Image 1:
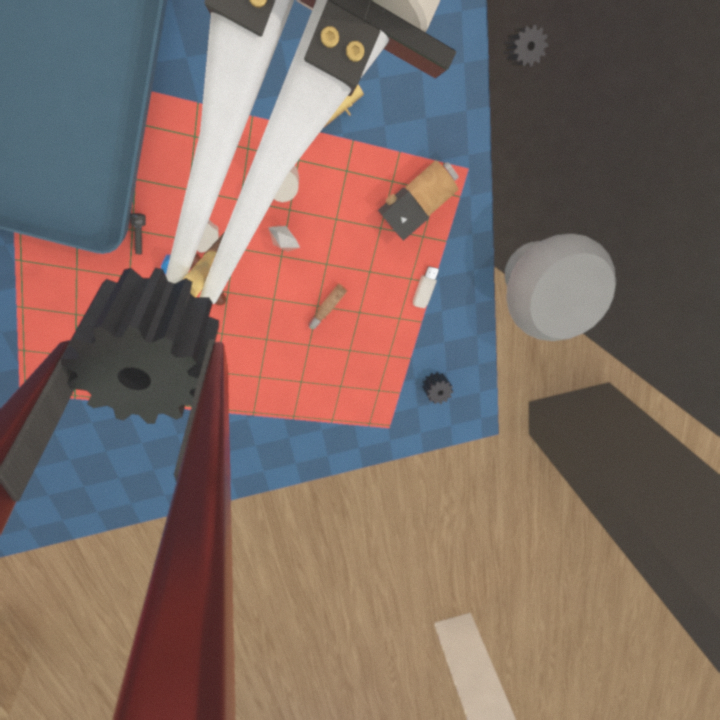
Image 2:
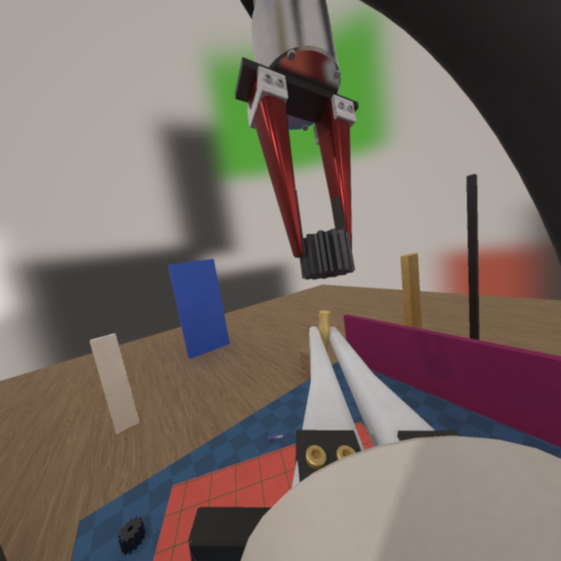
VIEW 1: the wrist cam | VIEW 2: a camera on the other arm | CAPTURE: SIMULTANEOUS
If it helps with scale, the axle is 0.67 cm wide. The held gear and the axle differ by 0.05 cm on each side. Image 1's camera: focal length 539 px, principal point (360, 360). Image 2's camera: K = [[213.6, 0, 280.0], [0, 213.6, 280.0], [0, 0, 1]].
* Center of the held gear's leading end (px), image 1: (158, 317)
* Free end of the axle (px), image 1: (184, 293)
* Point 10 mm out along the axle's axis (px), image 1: (176, 303)
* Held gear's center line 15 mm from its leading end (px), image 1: (143, 354)
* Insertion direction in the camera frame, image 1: [-0.06, -0.40, 0.92]
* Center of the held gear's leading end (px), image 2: (328, 274)
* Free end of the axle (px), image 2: (324, 311)
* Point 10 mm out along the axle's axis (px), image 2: (325, 296)
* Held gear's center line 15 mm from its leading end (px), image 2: (324, 251)
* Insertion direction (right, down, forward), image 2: [-0.01, 0.99, 0.15]
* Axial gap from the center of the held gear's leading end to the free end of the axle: 24 mm
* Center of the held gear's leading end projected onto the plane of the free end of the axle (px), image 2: (326, 311)
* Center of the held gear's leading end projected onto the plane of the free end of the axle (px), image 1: (179, 292)
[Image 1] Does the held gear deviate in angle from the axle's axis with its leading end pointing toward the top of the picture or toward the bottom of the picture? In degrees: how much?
Up, 19°
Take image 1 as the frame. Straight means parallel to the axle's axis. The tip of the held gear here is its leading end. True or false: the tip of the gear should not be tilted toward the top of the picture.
True
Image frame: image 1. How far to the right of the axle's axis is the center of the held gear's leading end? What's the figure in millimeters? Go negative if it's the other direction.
-1
